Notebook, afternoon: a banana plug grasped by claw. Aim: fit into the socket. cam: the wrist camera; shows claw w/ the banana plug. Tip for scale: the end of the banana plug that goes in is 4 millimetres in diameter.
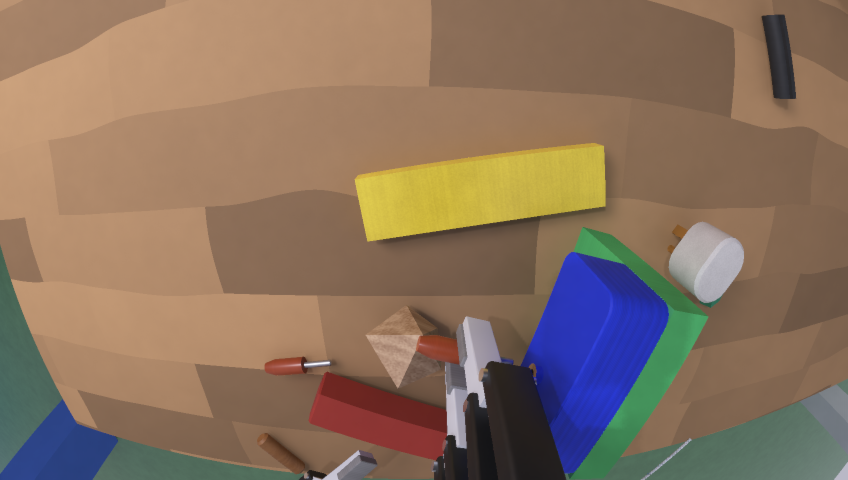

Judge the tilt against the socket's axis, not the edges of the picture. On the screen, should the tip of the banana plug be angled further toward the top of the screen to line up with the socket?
Yes
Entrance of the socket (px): [531, 374]
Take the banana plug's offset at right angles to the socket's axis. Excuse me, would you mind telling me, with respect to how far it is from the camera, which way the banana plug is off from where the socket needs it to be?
Too far from the camera
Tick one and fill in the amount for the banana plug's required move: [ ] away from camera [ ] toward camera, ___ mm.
Toward camera, 13 mm
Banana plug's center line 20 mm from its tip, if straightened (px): [471, 356]
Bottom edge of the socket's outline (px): [530, 379]
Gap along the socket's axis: 4 mm
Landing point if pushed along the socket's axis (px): [520, 364]
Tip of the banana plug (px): [512, 363]
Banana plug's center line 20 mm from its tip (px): [471, 355]
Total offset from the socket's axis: 14 mm
